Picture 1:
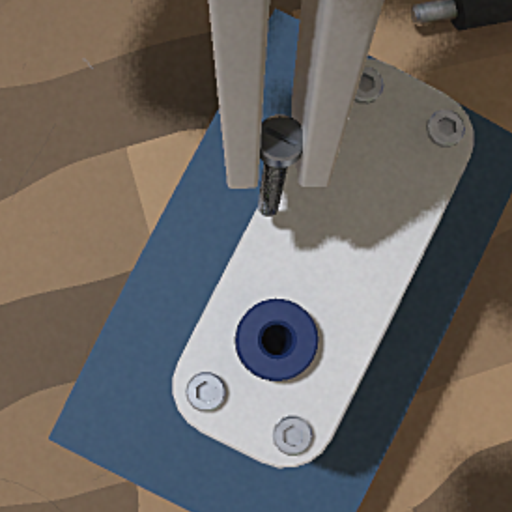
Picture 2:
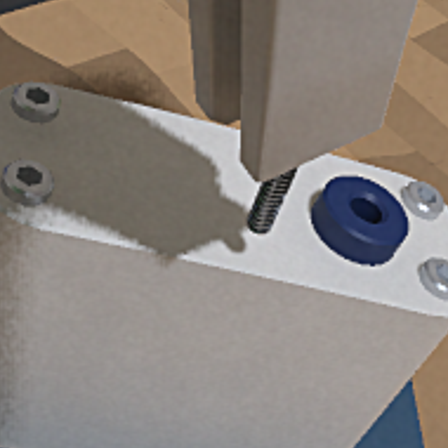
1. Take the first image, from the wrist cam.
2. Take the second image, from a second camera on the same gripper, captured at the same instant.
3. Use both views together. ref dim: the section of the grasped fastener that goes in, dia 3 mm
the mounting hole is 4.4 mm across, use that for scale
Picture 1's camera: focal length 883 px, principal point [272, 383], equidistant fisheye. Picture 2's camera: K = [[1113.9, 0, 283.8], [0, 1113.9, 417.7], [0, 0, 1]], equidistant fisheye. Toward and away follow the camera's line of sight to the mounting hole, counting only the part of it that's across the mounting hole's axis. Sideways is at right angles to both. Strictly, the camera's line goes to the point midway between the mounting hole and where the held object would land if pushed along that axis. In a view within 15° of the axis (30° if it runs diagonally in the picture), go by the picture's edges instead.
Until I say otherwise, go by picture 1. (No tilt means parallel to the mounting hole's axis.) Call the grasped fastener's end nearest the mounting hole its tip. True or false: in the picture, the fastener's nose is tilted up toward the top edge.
False
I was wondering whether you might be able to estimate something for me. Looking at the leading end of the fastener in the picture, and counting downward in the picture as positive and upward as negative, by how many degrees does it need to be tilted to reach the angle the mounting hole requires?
-7.7°
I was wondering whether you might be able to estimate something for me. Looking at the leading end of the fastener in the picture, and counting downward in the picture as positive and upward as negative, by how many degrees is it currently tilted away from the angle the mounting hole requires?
+7.7°
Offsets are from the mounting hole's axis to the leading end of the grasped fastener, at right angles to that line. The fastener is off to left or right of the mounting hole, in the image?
Left
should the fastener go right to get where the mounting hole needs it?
yes
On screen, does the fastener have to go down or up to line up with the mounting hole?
Down
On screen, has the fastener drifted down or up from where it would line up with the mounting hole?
Up
